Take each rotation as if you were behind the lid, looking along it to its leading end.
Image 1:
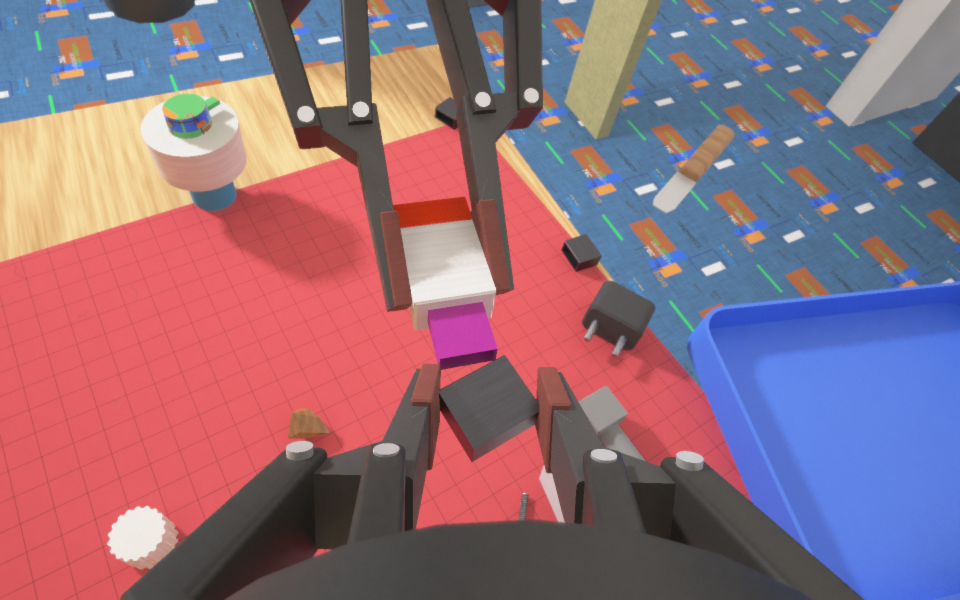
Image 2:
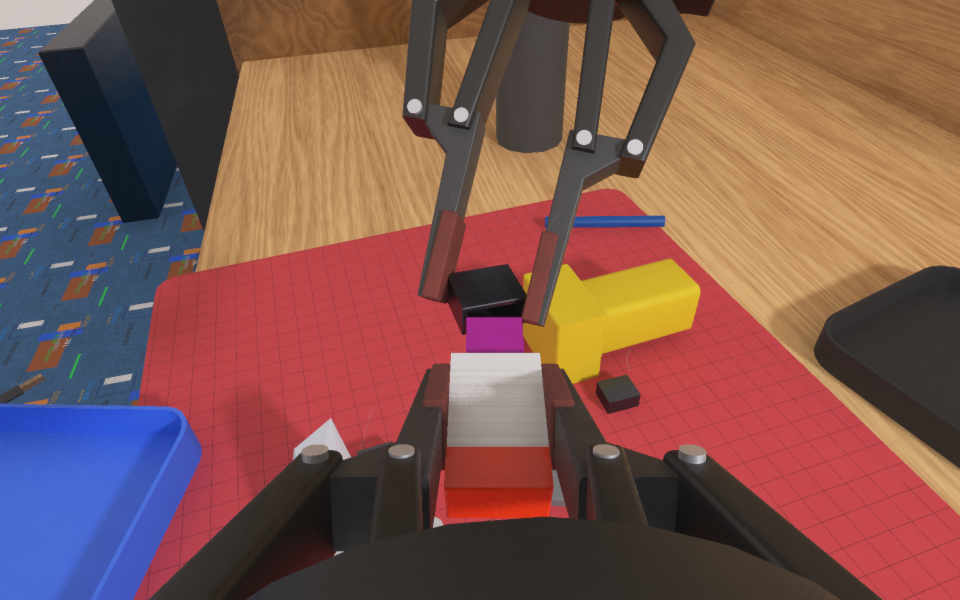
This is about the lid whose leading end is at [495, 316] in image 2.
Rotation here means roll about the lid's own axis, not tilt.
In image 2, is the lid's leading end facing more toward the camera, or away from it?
Toward
